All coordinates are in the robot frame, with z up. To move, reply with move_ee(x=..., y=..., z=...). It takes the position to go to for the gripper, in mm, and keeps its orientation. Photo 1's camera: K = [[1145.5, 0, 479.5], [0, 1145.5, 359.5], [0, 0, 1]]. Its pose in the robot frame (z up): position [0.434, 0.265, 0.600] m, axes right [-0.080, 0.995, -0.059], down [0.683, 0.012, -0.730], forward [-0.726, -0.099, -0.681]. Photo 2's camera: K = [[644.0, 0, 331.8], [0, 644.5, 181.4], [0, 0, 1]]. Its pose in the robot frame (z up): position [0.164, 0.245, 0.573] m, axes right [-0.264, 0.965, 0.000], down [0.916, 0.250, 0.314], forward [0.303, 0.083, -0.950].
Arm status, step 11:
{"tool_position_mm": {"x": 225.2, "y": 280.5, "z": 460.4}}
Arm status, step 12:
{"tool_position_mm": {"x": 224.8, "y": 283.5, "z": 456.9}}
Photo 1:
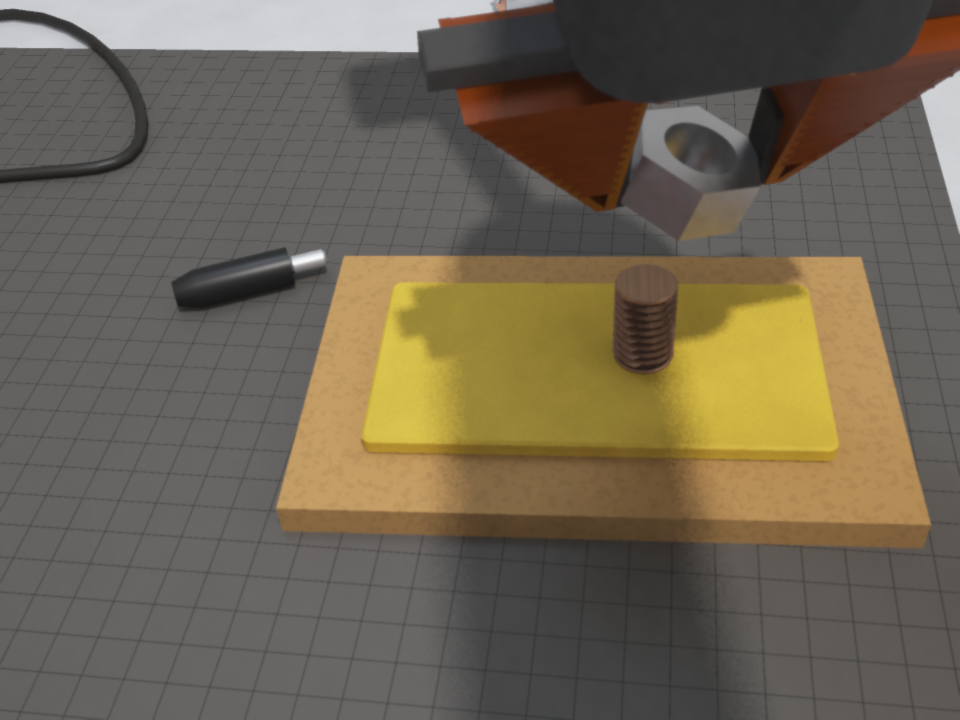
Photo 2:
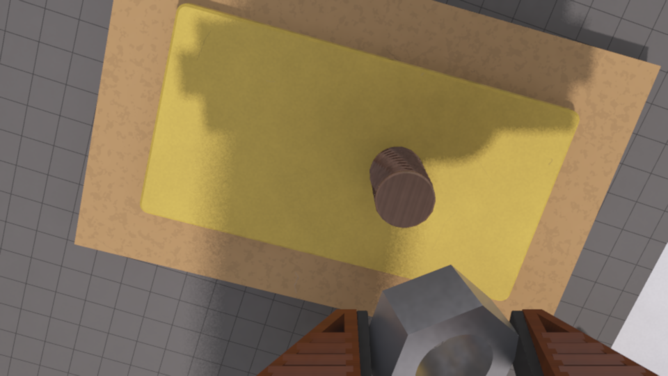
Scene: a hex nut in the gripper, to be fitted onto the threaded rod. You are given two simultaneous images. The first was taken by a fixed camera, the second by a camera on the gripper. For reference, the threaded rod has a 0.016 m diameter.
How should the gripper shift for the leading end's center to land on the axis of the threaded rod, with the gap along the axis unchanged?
move_ee(x=211.2, y=278.8, z=456.9)
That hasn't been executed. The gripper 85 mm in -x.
move_ee(x=139.8, y=283.5, z=456.9)
